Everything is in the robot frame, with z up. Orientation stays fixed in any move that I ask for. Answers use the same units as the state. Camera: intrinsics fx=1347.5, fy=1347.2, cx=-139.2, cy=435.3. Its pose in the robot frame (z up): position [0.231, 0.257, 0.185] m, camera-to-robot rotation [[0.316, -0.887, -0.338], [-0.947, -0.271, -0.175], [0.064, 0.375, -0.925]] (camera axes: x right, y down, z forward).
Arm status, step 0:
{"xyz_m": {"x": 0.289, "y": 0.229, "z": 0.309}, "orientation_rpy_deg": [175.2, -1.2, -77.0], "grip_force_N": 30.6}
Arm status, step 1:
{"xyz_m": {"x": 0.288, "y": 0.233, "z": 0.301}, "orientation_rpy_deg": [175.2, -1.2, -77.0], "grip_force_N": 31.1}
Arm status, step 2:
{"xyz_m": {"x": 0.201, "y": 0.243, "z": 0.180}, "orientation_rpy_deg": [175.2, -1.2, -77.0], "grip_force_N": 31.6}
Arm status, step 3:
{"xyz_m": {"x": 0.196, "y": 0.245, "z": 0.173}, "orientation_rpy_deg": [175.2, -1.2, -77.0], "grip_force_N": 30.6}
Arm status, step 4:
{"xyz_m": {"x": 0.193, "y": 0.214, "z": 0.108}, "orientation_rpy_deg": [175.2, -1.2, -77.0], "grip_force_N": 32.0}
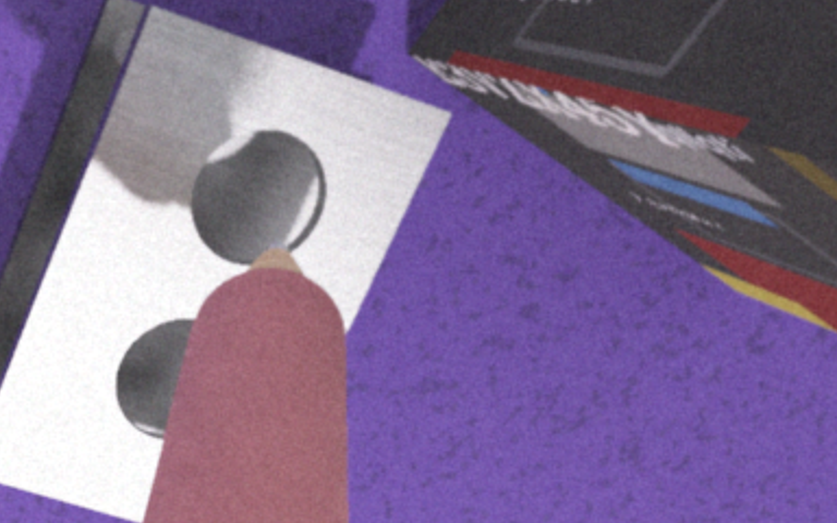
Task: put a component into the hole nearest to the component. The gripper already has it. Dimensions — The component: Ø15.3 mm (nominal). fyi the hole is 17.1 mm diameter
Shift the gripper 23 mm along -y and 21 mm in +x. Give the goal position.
{"x": 0.214, "y": 0.191, "z": 0.108}
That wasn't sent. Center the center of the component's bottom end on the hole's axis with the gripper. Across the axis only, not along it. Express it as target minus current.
{"x": 0.004, "y": 0.004, "z": 0.000}
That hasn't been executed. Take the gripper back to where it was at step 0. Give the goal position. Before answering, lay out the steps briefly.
Now at {"x": 0.193, "y": 0.214, "z": 0.108}
Move by {"x": 0.096, "y": 0.015, "z": 0.201}
x: 0.193 + 0.096 = 0.289
y: 0.214 + 0.015 = 0.229
z: 0.108 + 0.201 = 0.309
Answer: {"x": 0.289, "y": 0.229, "z": 0.309}
